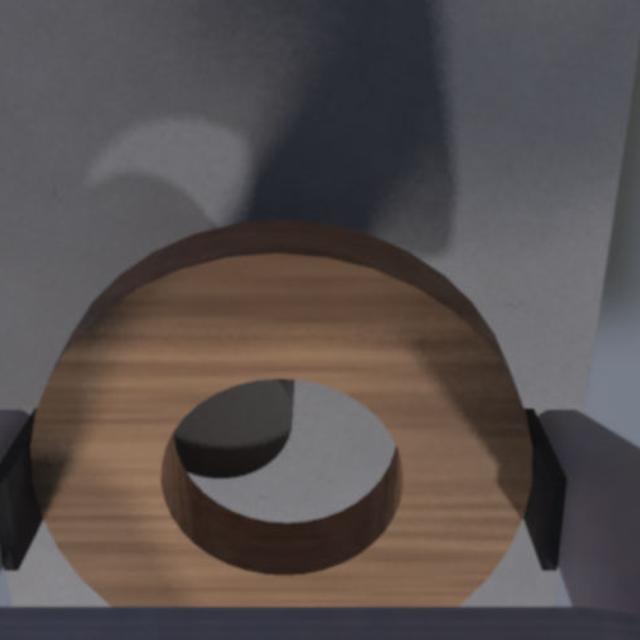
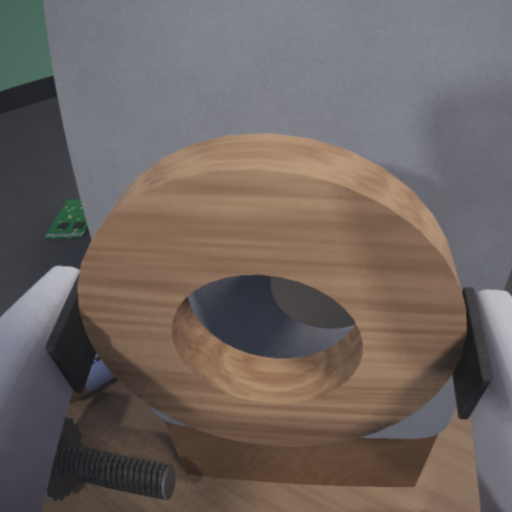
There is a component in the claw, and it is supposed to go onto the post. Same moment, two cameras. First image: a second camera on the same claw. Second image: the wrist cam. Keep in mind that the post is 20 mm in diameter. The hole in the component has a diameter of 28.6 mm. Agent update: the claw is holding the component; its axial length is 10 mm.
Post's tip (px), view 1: (216, 417)
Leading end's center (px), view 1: (285, 434)
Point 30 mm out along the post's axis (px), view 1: (186, 581)
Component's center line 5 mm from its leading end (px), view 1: (283, 457)
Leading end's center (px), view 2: (272, 302)
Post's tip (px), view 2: (329, 287)
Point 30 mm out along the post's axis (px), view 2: (324, 447)
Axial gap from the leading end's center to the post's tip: 4.0 mm
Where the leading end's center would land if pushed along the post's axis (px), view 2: (275, 285)
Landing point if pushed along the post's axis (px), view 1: (286, 416)

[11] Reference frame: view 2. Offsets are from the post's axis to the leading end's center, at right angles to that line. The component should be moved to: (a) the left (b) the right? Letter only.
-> b

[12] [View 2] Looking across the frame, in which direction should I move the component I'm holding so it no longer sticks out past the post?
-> To the right.

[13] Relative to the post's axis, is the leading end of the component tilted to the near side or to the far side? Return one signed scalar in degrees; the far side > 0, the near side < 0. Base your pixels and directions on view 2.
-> 0.0
